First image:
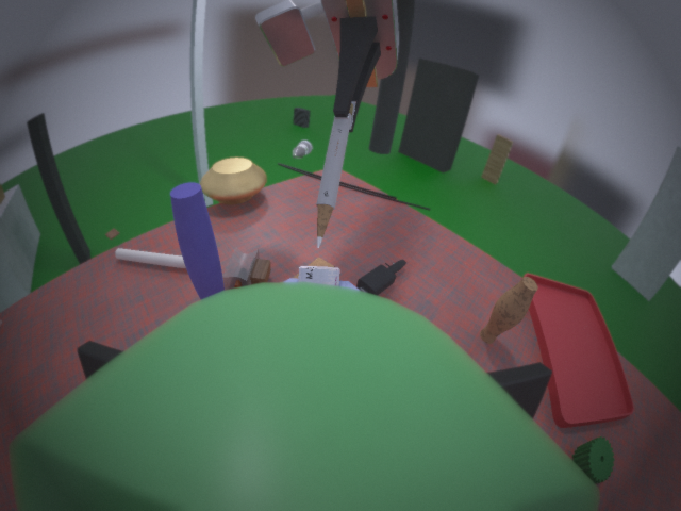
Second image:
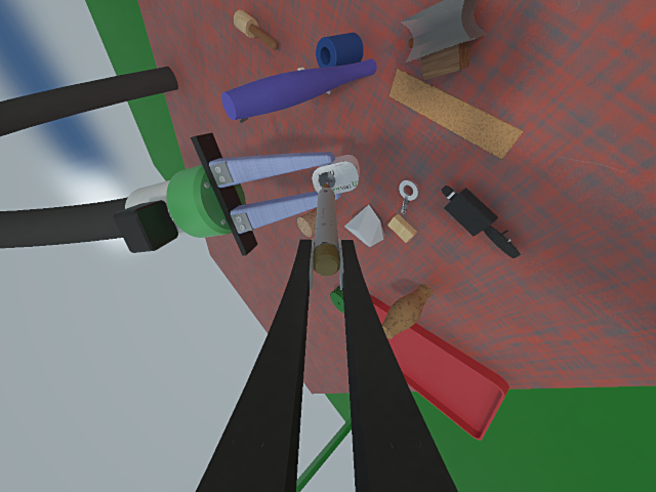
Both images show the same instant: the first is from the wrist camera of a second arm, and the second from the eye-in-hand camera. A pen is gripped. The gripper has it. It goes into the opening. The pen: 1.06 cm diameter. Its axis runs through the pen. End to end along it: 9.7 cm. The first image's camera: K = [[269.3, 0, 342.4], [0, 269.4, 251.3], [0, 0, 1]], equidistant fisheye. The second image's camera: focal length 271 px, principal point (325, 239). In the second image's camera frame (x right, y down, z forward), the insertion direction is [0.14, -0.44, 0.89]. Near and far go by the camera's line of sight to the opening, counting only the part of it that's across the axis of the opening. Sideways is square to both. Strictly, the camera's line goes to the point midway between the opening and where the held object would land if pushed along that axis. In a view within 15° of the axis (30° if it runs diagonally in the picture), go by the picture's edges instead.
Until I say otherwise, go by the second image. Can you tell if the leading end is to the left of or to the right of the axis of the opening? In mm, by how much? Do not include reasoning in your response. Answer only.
0.4 mm right
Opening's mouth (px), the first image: (318, 268)
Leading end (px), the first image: (318, 247)
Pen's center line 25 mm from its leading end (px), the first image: (326, 204)
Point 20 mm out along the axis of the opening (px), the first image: (320, 230)
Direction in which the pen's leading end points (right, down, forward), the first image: [-0.16, 0.98, -0.14]
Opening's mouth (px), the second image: (326, 180)
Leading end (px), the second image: (326, 182)
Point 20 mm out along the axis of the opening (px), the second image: (322, 188)
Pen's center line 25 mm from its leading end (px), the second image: (326, 196)
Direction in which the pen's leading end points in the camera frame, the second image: [0.00, -0.52, 0.86]
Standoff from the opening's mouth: 10.8 mm
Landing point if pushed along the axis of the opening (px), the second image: (328, 179)
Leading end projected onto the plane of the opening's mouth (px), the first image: (317, 267)

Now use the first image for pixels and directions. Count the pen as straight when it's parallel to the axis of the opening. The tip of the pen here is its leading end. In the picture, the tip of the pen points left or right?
left
